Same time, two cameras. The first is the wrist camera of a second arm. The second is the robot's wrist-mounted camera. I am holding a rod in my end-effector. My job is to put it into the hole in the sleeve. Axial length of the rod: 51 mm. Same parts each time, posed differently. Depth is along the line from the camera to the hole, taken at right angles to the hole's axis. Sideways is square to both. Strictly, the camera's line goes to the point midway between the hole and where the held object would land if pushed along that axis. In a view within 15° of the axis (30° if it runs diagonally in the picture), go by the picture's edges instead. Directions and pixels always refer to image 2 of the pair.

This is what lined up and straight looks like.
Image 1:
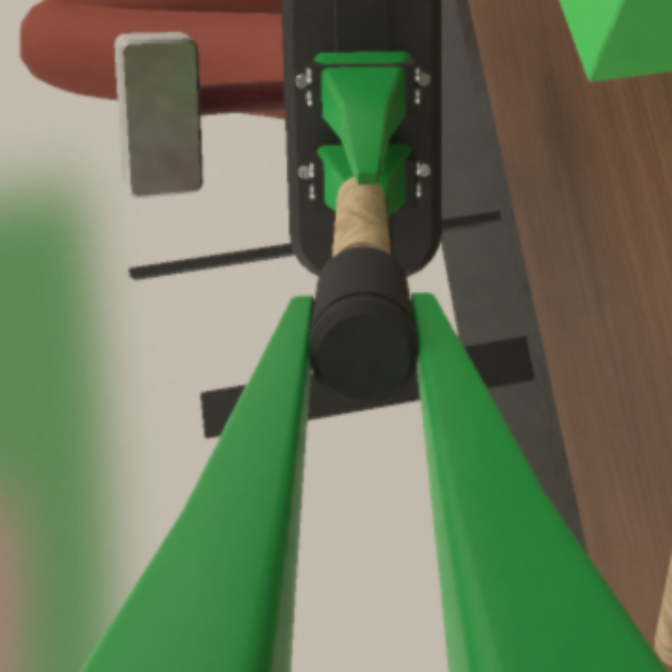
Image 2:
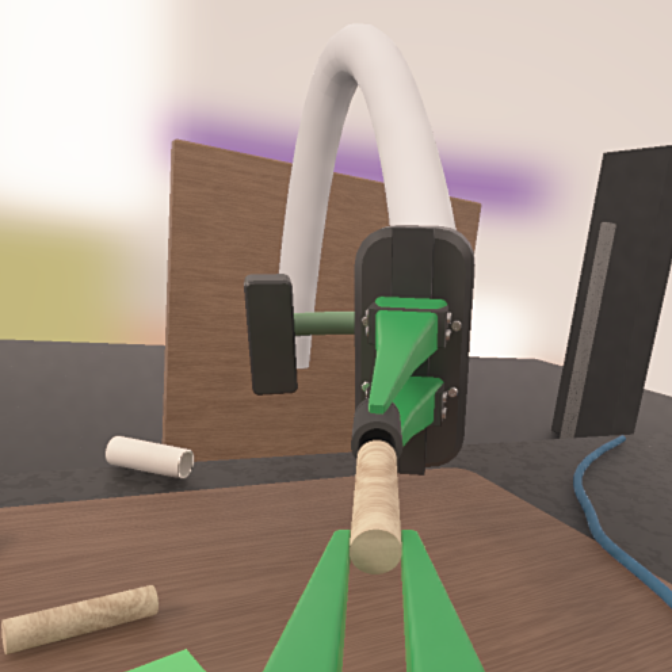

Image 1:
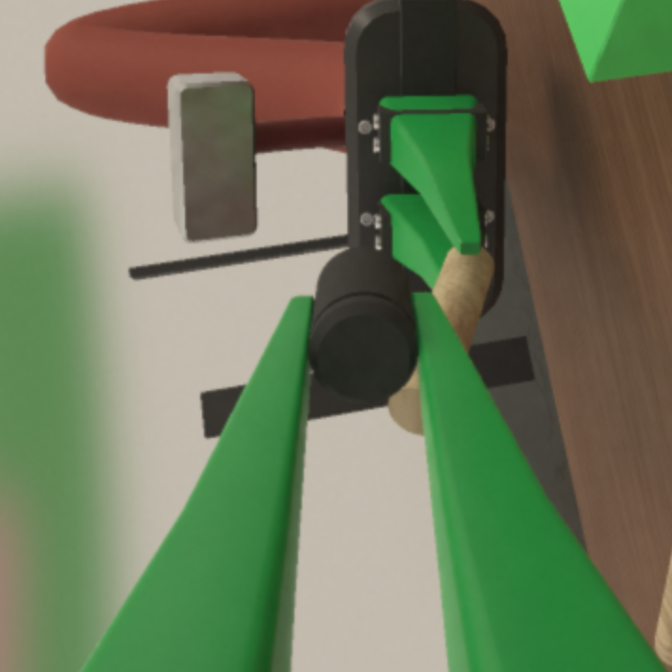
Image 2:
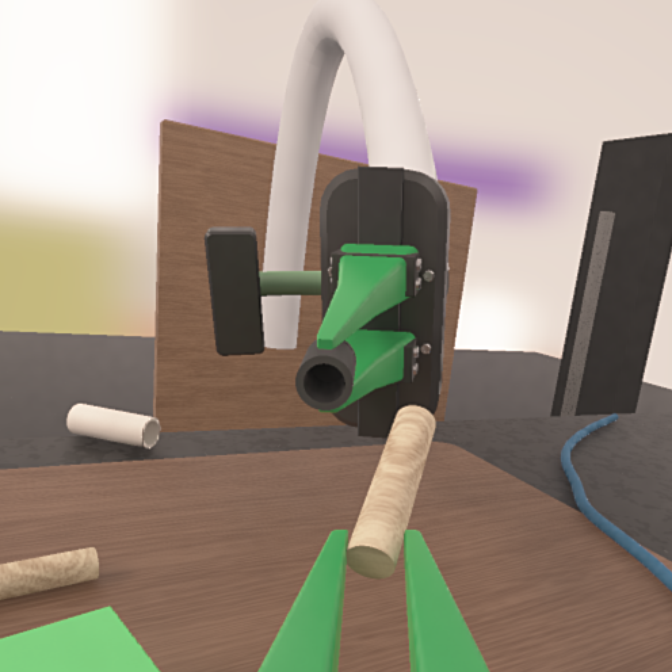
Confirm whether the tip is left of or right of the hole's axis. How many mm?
right, 27.0 mm
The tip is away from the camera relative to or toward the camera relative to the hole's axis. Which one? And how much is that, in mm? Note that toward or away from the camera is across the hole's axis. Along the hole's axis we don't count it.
away, 9.1 mm

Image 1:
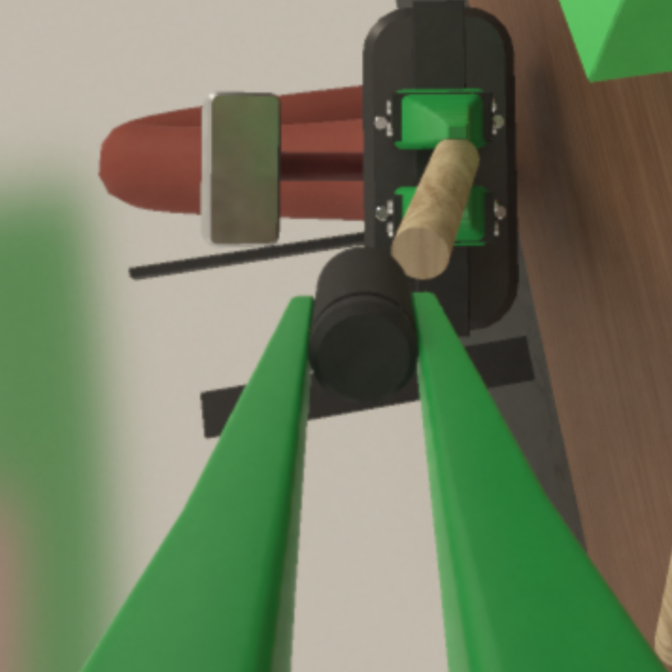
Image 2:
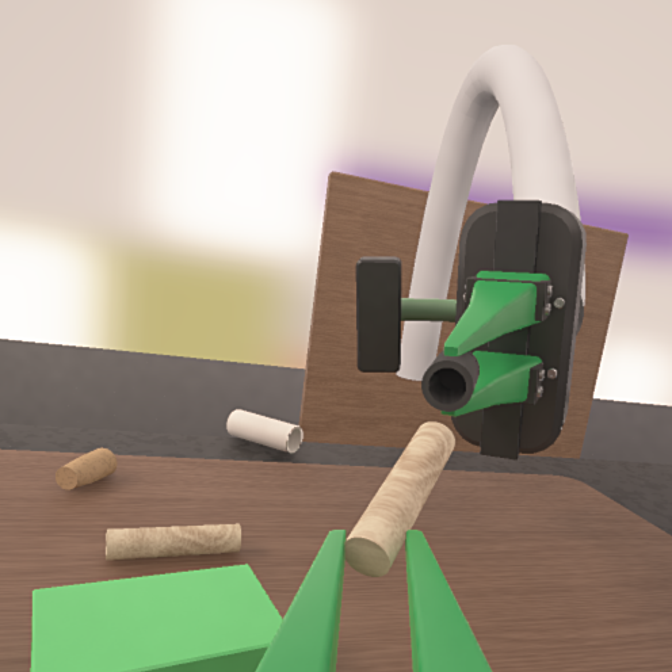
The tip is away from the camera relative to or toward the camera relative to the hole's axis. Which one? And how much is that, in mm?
away, 11.0 mm

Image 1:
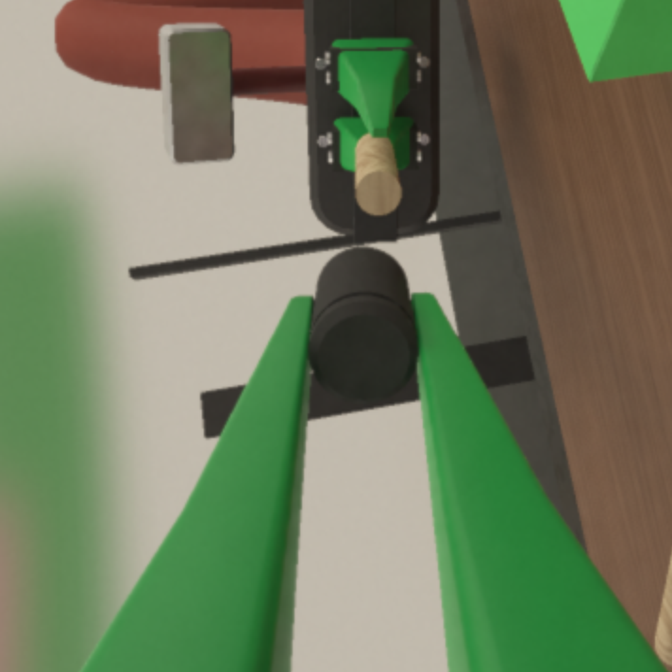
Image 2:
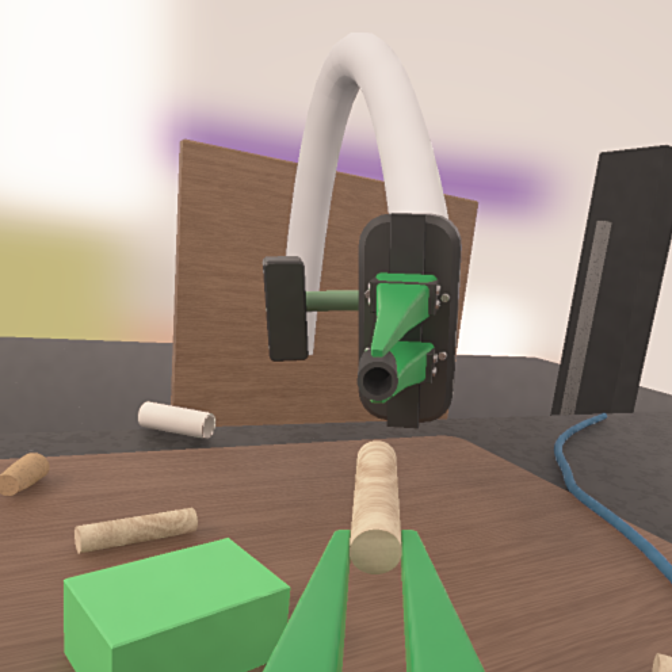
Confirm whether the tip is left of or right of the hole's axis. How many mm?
0.0 mm
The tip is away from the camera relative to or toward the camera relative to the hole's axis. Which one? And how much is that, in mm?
away, 4.6 mm
